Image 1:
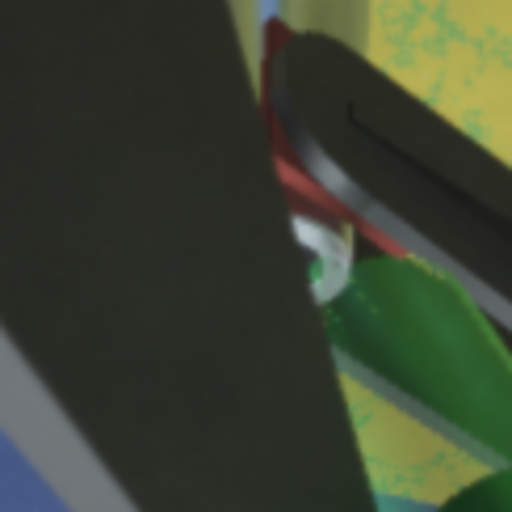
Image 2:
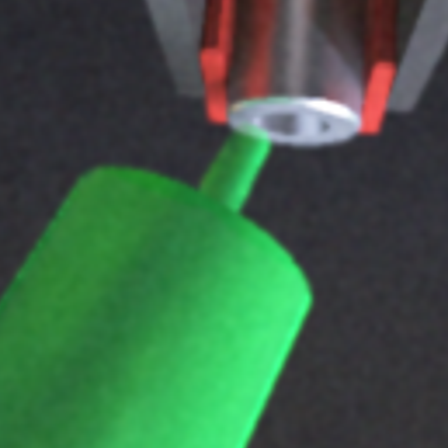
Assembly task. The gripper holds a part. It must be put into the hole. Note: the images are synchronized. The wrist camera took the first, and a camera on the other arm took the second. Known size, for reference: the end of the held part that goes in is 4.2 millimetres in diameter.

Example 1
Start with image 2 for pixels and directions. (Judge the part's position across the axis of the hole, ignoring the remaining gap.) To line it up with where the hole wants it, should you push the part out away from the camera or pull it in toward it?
Push out
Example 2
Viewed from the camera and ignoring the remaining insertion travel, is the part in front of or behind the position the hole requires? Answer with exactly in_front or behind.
in_front
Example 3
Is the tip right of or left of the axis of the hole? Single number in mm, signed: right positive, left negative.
-3.7
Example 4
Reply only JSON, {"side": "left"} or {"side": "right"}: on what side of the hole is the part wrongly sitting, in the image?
{"side": "left"}
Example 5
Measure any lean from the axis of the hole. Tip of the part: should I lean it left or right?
Left.
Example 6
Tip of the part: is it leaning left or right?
Right.
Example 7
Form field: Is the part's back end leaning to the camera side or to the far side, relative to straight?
The back end leans 14.6° to the camera side.
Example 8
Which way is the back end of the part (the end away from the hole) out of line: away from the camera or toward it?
Toward it
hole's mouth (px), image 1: (290, 264)
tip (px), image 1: (325, 269)
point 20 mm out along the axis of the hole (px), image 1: (286, 411)
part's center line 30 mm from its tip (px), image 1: (446, 461)
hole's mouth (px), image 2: (292, 124)
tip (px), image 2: (253, 134)
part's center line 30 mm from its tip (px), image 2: (90, 429)
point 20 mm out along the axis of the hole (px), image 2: (276, 336)
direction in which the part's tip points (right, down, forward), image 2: [0.40, -0.71, 0.58]
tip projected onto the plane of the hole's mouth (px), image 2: (255, 115)
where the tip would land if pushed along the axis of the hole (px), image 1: (325, 256)
